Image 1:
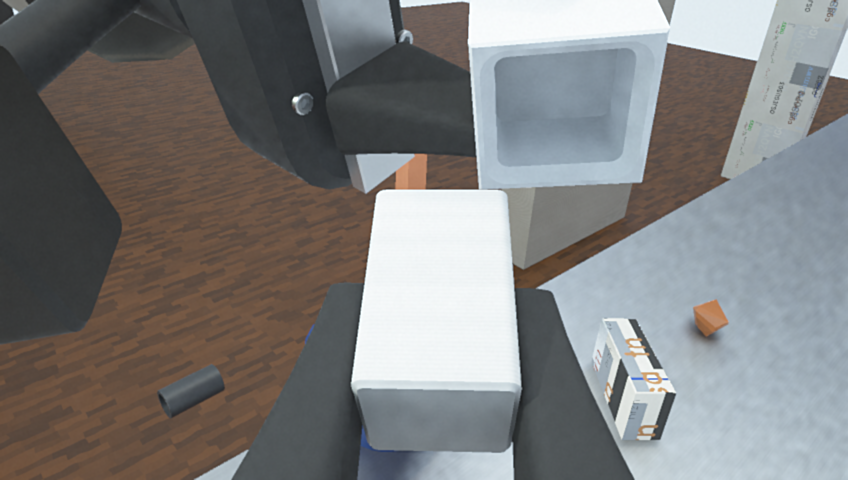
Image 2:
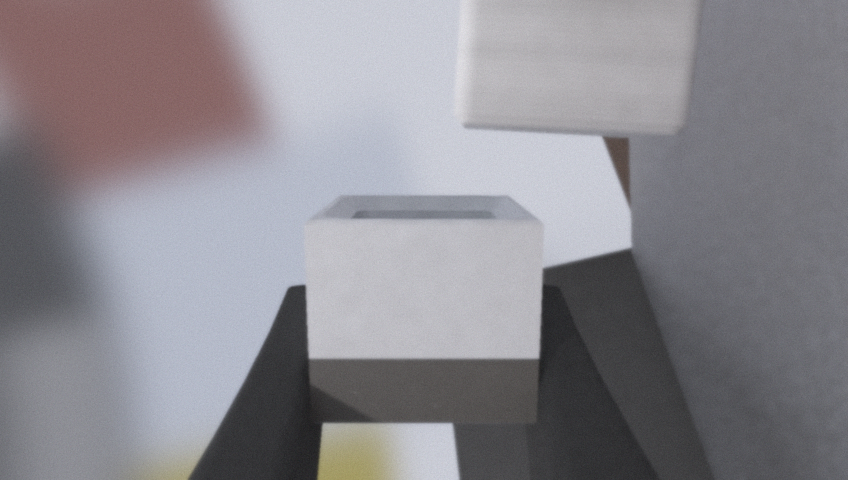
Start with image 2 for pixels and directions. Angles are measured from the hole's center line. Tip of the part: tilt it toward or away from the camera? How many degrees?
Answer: Away, 1.7°
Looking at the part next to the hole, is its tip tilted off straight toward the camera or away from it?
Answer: Its tip is tilted off toward the camera.
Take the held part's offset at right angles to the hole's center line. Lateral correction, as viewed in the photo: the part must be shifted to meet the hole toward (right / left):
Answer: Left
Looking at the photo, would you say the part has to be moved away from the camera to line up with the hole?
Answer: Yes
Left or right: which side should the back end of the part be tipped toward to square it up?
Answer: Left
